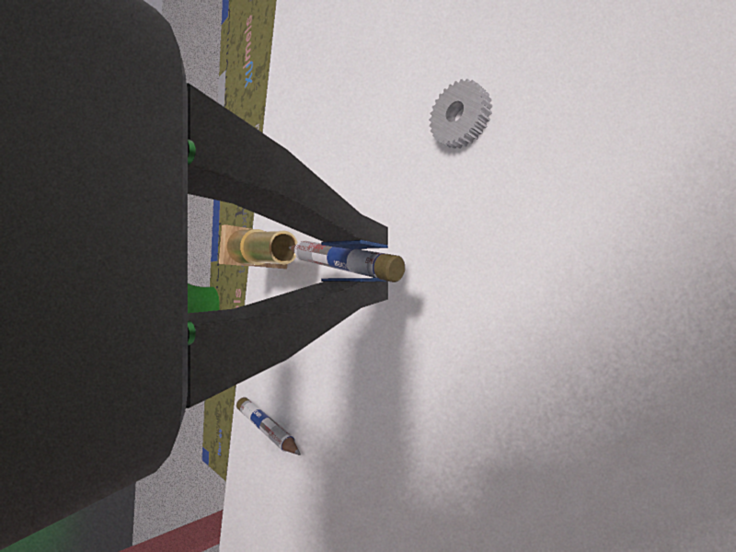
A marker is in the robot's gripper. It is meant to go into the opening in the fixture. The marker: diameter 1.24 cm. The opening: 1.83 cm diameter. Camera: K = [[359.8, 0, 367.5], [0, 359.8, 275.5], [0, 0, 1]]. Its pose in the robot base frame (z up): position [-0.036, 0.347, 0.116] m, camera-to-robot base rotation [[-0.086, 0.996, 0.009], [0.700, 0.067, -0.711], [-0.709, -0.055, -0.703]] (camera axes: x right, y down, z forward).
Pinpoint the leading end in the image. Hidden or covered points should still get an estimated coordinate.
(290, 247)

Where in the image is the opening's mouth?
(284, 247)

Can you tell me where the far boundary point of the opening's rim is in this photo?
(296, 247)

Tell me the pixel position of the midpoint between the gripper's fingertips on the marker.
(370, 263)

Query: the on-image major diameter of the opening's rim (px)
28 px

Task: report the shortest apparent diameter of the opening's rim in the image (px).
24 px

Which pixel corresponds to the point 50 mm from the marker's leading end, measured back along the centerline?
(335, 256)

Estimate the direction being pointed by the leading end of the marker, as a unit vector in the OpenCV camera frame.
[-0.65, -0.16, 0.74]

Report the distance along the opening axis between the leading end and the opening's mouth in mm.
5 mm

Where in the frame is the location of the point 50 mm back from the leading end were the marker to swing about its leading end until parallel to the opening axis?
(339, 248)

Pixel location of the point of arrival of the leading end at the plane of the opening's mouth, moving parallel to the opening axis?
(286, 247)

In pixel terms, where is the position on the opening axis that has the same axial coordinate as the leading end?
(288, 247)

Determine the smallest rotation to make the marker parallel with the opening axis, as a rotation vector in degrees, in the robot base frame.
[-3, 0, 5]

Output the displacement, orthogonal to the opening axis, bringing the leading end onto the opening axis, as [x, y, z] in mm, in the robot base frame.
[0.0, 0.0, 1.4]

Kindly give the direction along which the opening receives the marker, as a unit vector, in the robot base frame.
[0.00, -1.00, 0.00]

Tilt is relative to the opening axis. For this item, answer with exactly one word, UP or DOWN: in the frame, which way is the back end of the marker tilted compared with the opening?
DOWN

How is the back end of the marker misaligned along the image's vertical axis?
Tilted down

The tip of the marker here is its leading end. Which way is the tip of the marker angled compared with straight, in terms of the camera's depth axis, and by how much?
Away from the camera, 3°

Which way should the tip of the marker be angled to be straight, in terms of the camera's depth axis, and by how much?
Toward the camera, 3°
